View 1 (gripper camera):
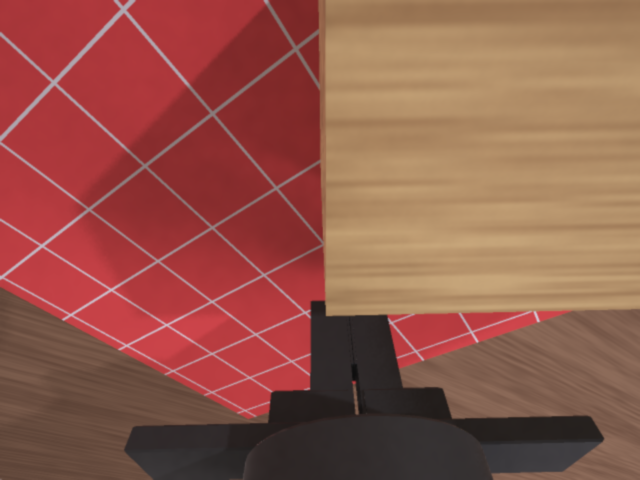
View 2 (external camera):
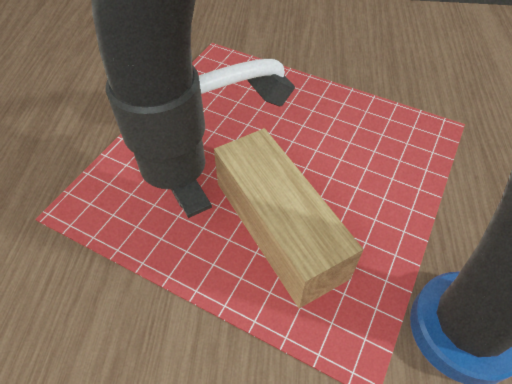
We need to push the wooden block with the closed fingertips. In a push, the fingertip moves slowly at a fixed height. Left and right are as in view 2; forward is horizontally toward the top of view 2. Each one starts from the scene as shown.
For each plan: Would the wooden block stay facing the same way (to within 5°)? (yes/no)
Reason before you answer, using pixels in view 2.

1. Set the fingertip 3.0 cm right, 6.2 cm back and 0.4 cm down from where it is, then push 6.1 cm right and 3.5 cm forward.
Center of mass: (280, 212)
Path: (206, 254) to (272, 222)
Looking along the push, its line passes 0.2 cm left of the center of mass.
That leaves almost no lever to turn it.
Answer: yes

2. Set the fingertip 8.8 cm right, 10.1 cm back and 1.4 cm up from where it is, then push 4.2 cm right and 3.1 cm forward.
Center of mass: (280, 212)
Path: (272, 285) to (319, 253)
Looking along the push, its line passes 5.5 cm right of the center of mass.
Pushing on the right turns it counterclockwise.
Answer: no

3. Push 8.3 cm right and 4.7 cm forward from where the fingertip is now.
Center of mass: (280, 212)
Path: (180, 196) to (263, 160)
Looking along the push, its line passes 7.1 cm left of the center of mass.
Pushing on the left turns it clockwise.
Answer: no
